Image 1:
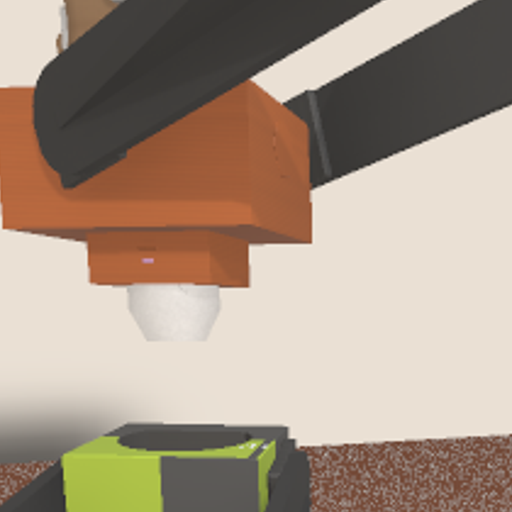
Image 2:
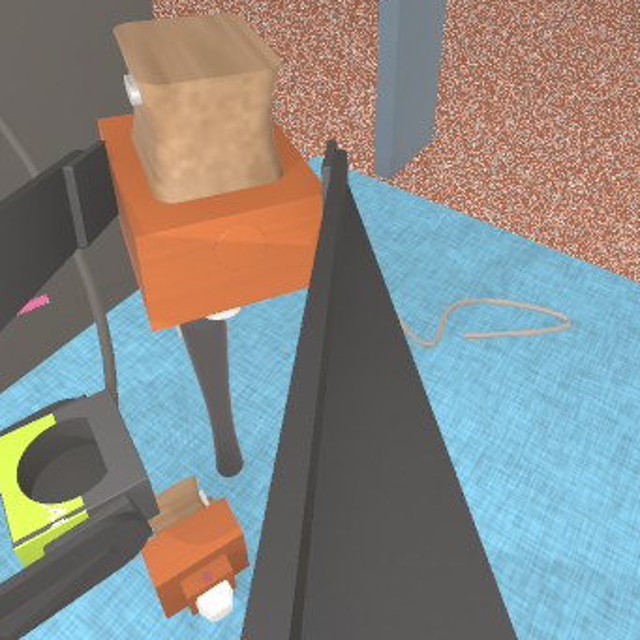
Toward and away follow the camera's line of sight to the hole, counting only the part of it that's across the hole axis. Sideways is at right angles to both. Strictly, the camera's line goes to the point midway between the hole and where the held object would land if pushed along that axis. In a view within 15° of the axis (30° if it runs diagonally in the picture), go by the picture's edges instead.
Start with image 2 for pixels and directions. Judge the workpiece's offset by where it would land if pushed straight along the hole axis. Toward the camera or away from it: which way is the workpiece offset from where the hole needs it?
Away
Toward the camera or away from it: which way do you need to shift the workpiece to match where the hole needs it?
Toward
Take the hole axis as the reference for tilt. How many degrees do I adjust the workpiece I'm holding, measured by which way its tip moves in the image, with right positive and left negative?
2°
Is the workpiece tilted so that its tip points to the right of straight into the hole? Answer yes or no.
no
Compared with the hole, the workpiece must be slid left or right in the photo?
Left
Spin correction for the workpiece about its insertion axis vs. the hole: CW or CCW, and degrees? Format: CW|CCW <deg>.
CCW 8
